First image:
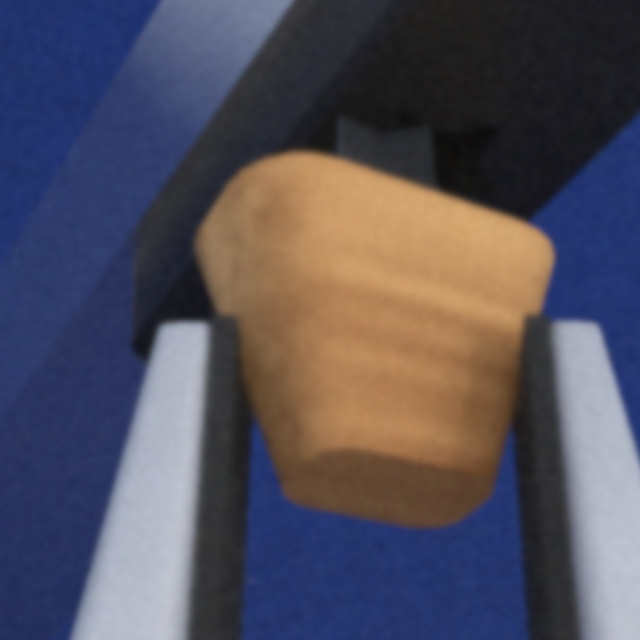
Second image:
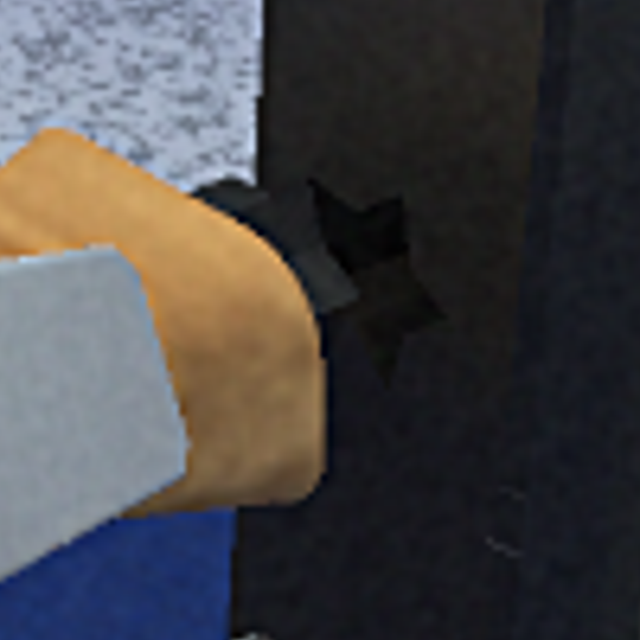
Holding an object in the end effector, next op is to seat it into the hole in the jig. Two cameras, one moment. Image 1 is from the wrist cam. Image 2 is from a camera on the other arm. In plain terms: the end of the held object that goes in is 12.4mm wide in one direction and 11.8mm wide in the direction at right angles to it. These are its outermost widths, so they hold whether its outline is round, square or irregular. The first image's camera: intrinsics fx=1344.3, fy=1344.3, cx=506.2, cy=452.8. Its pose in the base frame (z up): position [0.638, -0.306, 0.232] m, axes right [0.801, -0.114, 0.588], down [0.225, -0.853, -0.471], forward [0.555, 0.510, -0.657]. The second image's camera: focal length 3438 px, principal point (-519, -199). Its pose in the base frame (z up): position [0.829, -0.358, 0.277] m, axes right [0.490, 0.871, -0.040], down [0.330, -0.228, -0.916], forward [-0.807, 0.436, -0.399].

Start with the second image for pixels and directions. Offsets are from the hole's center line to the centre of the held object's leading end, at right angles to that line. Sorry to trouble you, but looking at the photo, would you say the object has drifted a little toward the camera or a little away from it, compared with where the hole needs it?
away
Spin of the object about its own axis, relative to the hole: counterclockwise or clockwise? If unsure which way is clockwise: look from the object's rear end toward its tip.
Counterclockwise
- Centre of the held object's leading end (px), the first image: (374, 161)
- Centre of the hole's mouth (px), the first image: (430, 166)
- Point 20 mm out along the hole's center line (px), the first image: (451, 350)
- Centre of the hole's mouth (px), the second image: (368, 276)
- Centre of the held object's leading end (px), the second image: (293, 255)
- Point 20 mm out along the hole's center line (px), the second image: (114, 373)
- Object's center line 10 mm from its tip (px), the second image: (169, 308)
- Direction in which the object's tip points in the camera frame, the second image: [0.87, -0.27, 0.41]
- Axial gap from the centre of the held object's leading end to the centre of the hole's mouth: 0.0013 m
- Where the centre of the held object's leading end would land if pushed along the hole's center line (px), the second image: (308, 249)
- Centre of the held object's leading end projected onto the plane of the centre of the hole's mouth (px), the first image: (373, 150)
